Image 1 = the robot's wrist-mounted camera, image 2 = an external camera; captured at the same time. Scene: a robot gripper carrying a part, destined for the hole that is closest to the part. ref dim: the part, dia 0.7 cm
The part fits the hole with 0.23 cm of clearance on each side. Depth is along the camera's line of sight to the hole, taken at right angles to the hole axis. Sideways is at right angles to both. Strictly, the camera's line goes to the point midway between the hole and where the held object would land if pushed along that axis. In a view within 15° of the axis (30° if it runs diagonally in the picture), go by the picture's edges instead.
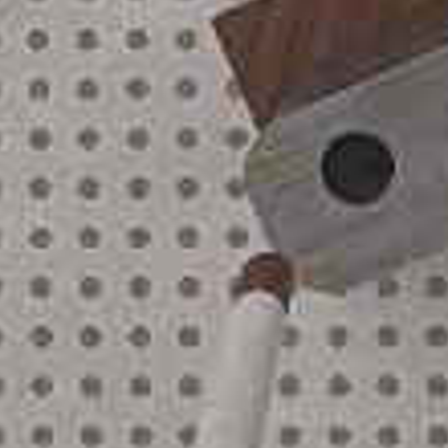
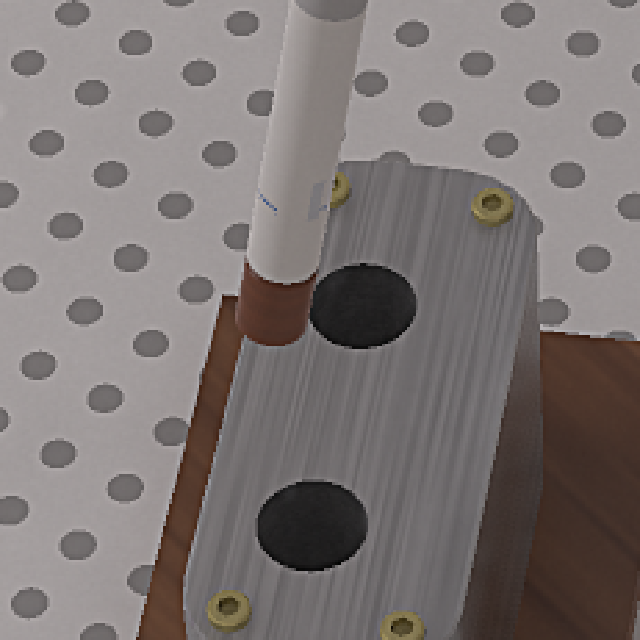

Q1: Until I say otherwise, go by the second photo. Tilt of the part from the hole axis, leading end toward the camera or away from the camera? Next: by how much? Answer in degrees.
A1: toward, 3°
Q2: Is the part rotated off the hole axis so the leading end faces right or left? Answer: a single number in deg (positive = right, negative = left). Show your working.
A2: Leading end at (270, 326)
30 mm back along its center line: (309, 112)
If it were straight, that would be at (253, 127)
The difference has a component of 56.9 px right
At about 10.72 px/mm, that's 56.9 / 10.72 = 5.3 mm
Its tail end leans asin(5.3 / 30) = 10° that way, so its leading end points left
Final answer: -10
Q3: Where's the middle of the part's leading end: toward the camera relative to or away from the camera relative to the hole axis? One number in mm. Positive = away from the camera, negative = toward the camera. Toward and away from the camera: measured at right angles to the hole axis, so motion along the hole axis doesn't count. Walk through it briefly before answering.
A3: The second photo: leading end at (270, 326), hole at (312, 525)
The first photo: leading end at (267, 273), hole at (357, 168)
Let g be the gap along the axis, d the offset away from the second photo's camera, and s the offset to the right in the second photo
s ≈ -2.5 mm
In the second photo it looks 19.6 mm out along the axis: 0.59 g + 0.8 d = 19.6
In the first photo it looks 16.2 mm out along the axis: 0.41 g - 0.84 d + 0.34 s = 16.2
Solving: g = 36.6 mm, d = -2.5 mm
Final answer: -2.5
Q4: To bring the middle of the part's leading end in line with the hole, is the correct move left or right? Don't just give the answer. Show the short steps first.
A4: Leading end at (270, 326), hole at (312, 525)
Gap along the axis ≈ 36.4 mm
Pushed straight in, it lands at (289, 546)
Its miss has a component of 24.8 px left
Scale that way ≈ 9.77 px/mm
Offset = 24.8 / 9.77 = 2.5 mm
Final answer: right
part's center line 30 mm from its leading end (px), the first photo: (232, 424)
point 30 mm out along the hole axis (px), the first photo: (307, 255)
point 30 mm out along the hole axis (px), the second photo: (297, 345)
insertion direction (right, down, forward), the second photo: [-0.01, 0.66, 0.75]
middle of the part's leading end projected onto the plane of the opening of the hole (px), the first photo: (335, 164)
